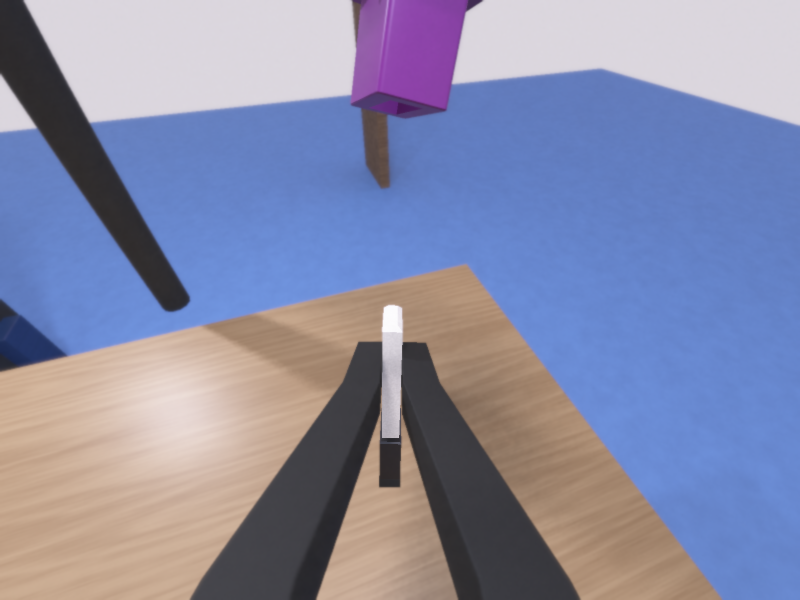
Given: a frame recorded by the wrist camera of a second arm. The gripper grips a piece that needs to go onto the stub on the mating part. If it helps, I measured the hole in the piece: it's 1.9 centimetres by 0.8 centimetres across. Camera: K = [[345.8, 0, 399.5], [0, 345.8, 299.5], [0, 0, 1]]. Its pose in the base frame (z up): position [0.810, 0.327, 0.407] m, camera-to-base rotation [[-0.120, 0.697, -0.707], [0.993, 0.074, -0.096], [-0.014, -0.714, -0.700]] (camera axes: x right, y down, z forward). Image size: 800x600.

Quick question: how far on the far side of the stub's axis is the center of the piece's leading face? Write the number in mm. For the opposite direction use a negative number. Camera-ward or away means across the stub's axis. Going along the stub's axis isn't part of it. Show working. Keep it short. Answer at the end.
Leading end at (393, 108), stub at (392, 314)
Gap along the axis ≈ 62.2 mm
Pushed straight on, it lands at (390, 324)
Its miss has a component of 9.9 px toward the camera
Scale that way ≈ 1.44 px/mm
Offset = 9.9 / 1.44 = 6.9 mm
=> -6.9

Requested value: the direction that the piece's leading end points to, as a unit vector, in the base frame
[0.41, -0.13, -0.90]

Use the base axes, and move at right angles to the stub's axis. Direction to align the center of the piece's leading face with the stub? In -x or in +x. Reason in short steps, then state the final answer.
Move right ≈ 0.8 mm, along [-0.12, 0.99, -0.04]
Move away from the camera ≈ 6.9 mm, along [-0.94, -0.13, -0.32]
x: 0.8 × -0.12 + 6.9 × -0.94 = -6.6 mm
=> -x

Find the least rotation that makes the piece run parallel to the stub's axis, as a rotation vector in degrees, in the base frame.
[7, 6, 3]

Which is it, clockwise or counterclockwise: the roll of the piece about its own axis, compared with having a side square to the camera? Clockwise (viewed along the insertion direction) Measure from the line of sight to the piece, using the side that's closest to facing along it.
Counterclockwise

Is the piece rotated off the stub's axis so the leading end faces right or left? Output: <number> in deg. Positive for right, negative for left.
-8

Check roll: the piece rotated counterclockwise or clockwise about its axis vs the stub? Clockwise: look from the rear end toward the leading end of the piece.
Counterclockwise

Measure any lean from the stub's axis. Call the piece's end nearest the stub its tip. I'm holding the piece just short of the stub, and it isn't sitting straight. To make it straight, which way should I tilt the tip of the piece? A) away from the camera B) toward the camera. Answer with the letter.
A

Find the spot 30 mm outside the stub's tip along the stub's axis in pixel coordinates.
(394, 228)

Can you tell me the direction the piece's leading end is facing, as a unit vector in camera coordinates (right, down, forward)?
[-0.17, 0.92, 0.35]

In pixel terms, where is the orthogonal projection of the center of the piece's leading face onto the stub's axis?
(396, 110)

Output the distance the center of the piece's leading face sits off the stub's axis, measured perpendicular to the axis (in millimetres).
6.9 mm

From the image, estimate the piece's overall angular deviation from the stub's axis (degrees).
10°
